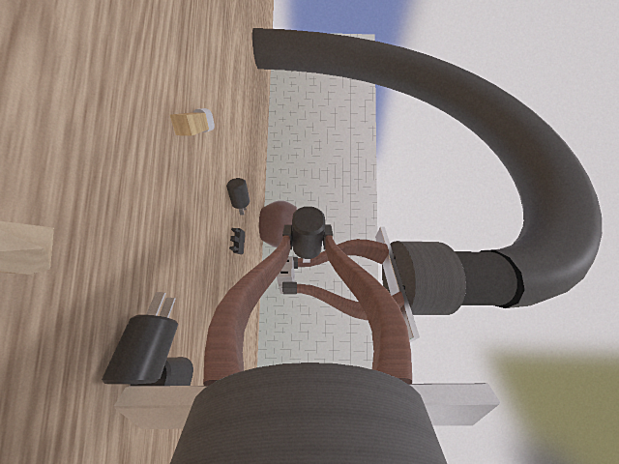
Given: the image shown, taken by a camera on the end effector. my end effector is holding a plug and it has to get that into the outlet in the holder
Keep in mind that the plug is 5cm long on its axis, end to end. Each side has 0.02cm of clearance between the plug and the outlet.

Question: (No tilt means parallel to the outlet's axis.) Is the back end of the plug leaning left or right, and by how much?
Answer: Right, 3°

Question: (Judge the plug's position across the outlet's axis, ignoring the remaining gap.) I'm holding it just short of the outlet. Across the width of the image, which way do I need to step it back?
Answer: To the left.

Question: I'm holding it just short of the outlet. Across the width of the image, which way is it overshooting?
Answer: To the right.
